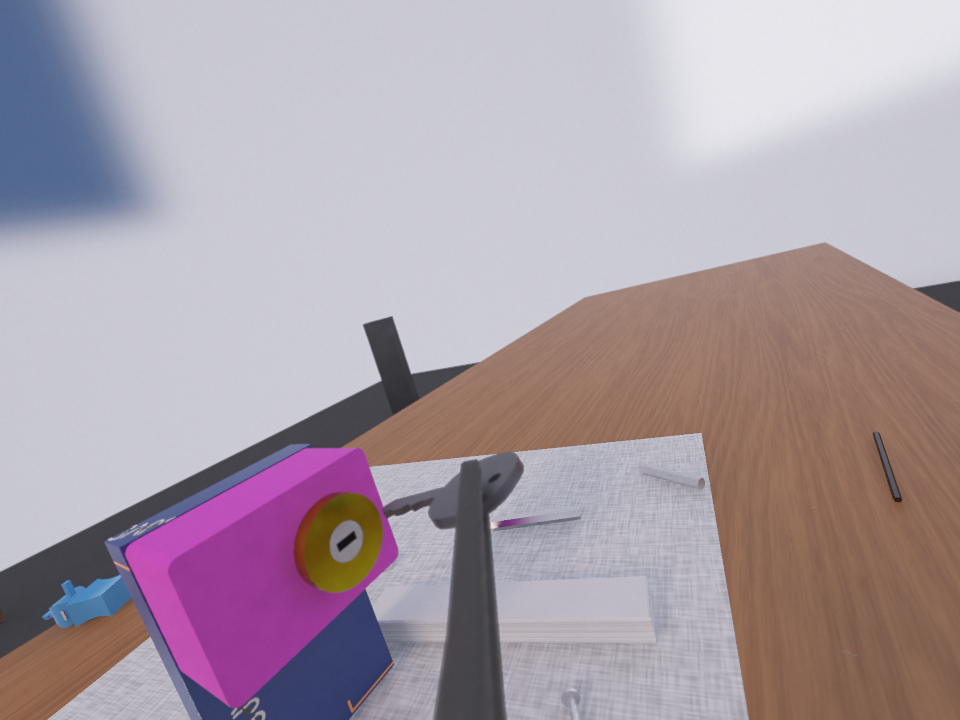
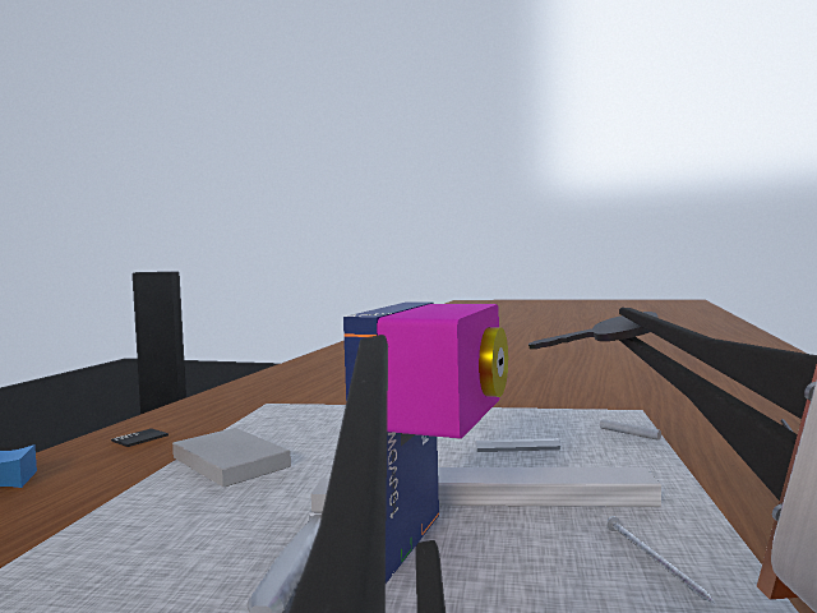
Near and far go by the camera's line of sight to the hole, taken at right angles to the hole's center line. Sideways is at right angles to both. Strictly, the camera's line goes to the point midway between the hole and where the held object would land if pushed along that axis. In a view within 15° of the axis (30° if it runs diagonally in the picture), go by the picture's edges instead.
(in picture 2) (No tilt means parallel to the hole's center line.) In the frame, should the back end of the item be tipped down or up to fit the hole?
down
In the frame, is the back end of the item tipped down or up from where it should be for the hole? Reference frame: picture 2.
up
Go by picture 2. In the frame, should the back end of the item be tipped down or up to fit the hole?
down
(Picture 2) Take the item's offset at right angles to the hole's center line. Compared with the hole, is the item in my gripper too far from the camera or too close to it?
It's too far from the camera.
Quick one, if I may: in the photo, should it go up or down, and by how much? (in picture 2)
Down, 7.5 mm
